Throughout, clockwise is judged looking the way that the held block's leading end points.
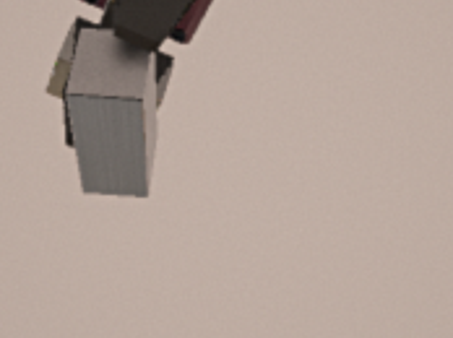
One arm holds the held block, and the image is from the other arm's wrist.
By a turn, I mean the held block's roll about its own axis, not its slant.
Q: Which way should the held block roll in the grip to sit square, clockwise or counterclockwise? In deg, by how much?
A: 20° counterclockwise
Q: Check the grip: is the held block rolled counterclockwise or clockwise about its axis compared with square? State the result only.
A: clockwise
